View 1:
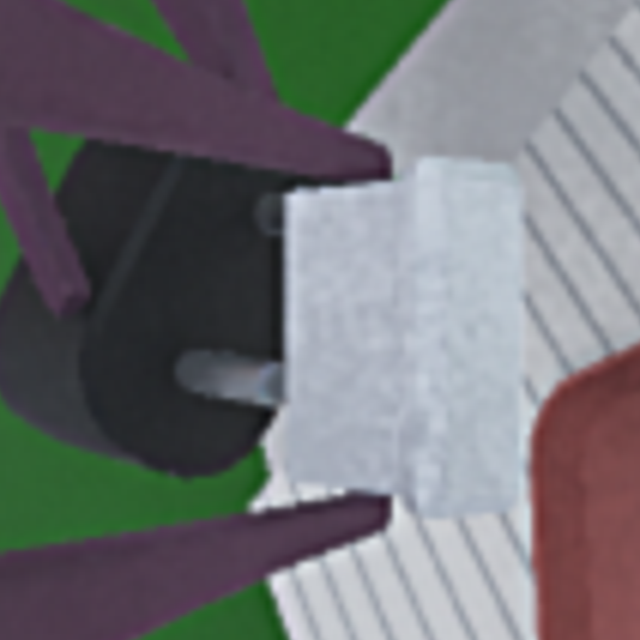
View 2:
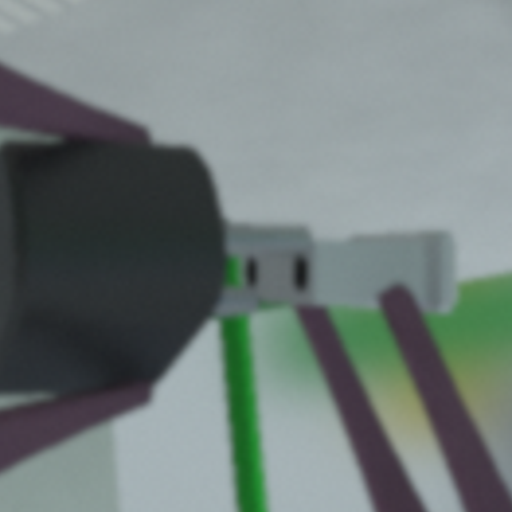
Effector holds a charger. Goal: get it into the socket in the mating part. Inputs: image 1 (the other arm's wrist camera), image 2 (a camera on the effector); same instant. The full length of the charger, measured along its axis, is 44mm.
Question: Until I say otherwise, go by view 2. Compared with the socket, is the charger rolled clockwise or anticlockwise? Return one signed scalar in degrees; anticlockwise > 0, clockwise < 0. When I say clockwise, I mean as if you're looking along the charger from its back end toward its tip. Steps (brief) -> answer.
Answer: Across its tip, its midline runs from [276, 259] to [282, 284]
Matched to the socket, that would run from [279, 257] to [279, 285]
So it's rolled about 28° anticlockwise
Answer: 28
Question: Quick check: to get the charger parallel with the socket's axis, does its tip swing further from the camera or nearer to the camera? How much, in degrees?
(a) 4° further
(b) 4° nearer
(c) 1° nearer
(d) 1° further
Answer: b
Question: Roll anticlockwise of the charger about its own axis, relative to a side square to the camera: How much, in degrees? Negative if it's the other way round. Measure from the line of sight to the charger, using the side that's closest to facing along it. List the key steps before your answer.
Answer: Across its tip, its midline runs from [276, 259] to [282, 284]
Square to the camera, that would run from [279, 257] to [279, 285]
So it's rolled about 28° anticlockwise
Answer: 28
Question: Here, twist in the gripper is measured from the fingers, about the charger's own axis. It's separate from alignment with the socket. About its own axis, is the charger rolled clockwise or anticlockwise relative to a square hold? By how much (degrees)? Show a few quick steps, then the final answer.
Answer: Across its tip, its midline runs from [276, 259] to [282, 284]
Square in the fingers, that would run from [279, 257] to [279, 285]
So it's rolled about 28° anticlockwise
Answer: 28° anticlockwise
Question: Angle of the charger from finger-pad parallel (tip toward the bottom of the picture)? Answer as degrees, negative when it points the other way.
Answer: 0
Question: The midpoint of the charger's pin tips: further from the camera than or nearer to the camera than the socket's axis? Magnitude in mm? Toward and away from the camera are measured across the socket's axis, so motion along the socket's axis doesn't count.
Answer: 3.8 mm nearer
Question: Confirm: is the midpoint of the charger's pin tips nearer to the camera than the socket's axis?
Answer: yes
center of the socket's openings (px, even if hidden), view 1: [324, 338]
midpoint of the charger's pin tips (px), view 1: [320, 299]
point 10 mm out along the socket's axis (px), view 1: [268, 338]
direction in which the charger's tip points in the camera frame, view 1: [0.67, 0.07, -0.74]
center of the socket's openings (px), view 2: [274, 272]
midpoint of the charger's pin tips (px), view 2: [279, 271]
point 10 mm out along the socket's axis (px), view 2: [212, 273]
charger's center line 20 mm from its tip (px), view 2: [152, 273]
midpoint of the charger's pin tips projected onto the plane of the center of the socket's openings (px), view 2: [284, 271]
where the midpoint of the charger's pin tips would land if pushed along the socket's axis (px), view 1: [325, 298]
